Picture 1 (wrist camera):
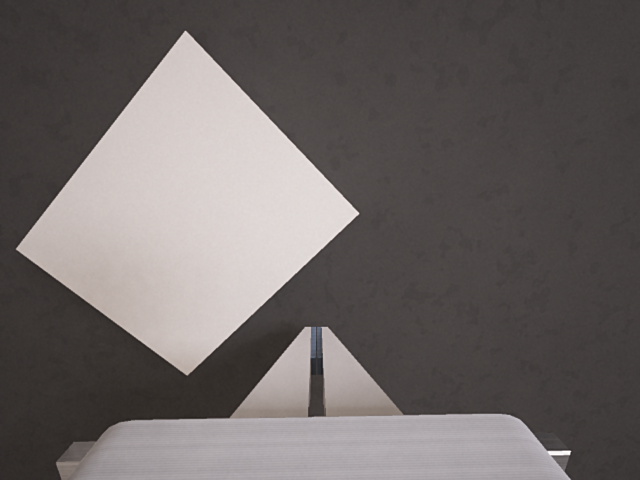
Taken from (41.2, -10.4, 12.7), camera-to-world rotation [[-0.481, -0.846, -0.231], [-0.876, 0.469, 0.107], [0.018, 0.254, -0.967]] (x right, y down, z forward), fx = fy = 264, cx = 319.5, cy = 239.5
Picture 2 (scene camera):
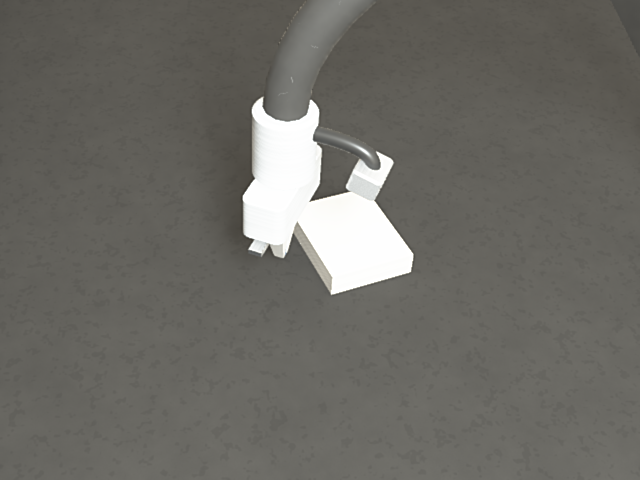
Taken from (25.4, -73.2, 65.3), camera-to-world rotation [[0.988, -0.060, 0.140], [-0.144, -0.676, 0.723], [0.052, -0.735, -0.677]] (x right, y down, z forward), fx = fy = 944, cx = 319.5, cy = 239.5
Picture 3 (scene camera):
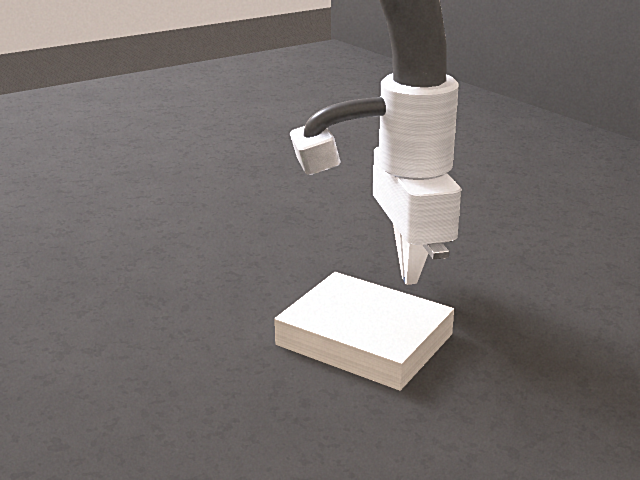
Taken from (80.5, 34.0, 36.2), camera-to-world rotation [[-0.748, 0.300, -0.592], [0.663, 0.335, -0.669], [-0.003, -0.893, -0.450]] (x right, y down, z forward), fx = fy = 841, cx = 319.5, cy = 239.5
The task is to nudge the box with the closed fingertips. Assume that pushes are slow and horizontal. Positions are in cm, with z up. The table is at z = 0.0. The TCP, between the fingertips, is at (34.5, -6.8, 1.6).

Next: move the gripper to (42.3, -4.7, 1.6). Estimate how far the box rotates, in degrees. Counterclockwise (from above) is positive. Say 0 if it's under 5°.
0

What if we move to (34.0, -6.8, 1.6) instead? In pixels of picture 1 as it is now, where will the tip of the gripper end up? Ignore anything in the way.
(321, 342)

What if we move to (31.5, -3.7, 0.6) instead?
(293, 389)

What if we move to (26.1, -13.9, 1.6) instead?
(513, 398)

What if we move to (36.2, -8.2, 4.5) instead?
(329, 331)
